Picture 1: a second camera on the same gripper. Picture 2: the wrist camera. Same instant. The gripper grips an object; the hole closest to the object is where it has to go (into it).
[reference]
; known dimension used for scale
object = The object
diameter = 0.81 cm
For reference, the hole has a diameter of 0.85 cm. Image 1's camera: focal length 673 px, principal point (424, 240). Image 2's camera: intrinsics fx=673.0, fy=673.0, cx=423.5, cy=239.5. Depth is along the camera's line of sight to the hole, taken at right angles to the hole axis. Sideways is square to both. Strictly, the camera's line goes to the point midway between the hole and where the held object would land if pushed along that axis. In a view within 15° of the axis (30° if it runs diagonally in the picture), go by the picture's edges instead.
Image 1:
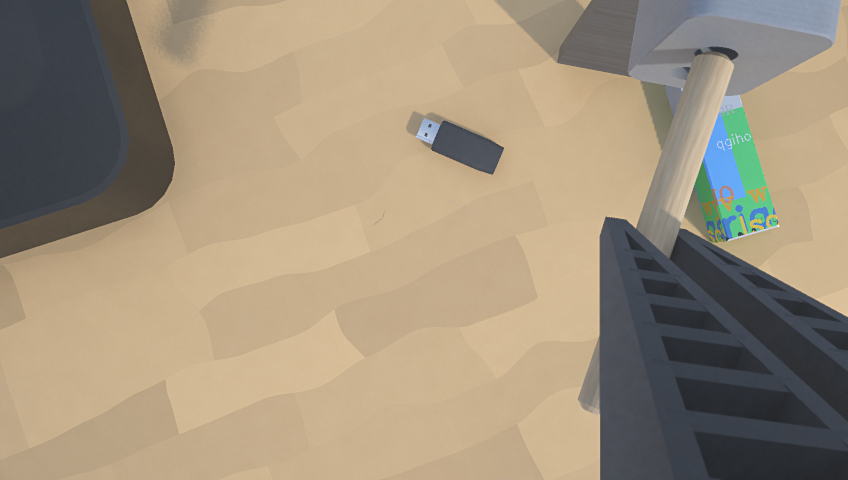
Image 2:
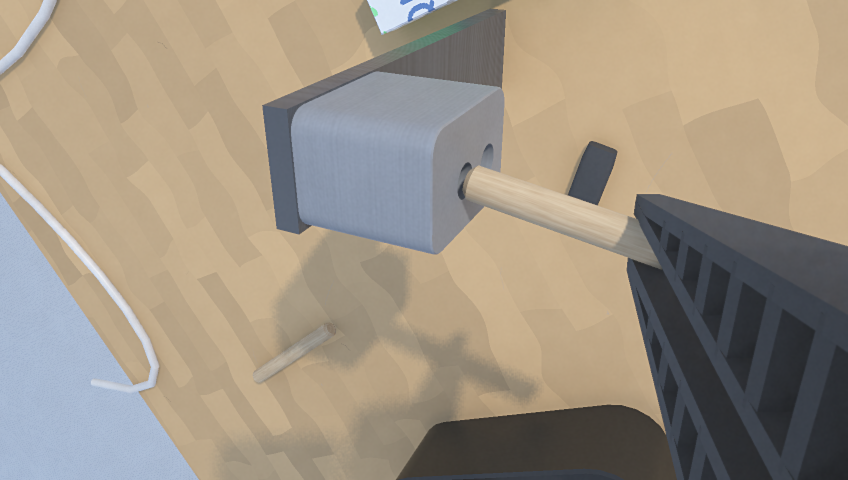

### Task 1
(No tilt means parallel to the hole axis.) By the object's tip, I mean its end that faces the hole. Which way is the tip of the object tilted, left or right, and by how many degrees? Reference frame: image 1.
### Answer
Right, 9 degrees
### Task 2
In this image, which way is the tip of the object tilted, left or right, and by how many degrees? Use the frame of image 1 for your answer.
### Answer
Right, 9 degrees
